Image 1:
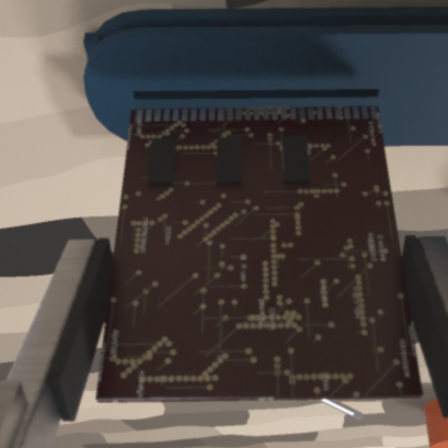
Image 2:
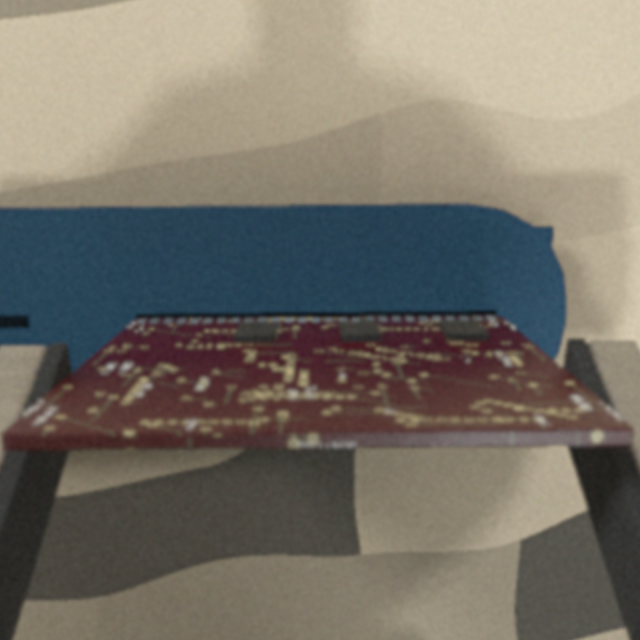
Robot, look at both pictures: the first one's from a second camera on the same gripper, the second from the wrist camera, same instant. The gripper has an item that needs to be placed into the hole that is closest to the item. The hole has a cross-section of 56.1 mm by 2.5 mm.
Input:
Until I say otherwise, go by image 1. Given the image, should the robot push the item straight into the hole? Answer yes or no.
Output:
Yes. It's lined up and straight, so push it straight in.

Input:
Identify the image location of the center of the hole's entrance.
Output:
[256, 94]

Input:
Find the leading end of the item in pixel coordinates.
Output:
[255, 109]

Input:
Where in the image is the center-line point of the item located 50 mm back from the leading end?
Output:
[258, 304]

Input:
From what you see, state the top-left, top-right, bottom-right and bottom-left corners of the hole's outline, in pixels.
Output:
[132, 91], [379, 88], [378, 97], [134, 99]

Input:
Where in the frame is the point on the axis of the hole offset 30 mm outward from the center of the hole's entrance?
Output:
[257, 198]

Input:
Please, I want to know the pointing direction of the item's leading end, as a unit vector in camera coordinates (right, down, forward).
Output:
[-0.01, -0.87, 0.50]

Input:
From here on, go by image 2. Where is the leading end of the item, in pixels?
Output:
[318, 322]

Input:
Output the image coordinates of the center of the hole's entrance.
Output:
[316, 319]

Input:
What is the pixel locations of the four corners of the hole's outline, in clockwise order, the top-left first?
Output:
[135, 313], [497, 310], [496, 326], [136, 329]

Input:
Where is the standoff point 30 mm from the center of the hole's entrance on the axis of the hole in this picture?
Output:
[316, 354]

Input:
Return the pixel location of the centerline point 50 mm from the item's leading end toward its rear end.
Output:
[317, 394]

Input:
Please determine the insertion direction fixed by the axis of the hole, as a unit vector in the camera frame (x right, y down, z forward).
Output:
[0.00, -0.26, 0.97]

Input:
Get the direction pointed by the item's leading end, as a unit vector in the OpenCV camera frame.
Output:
[0.00, -0.26, 0.97]

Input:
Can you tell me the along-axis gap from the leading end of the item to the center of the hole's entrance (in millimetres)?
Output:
5 mm

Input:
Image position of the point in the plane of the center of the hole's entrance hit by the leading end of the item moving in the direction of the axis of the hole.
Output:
[318, 318]

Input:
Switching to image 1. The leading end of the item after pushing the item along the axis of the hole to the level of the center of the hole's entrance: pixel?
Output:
[254, 95]
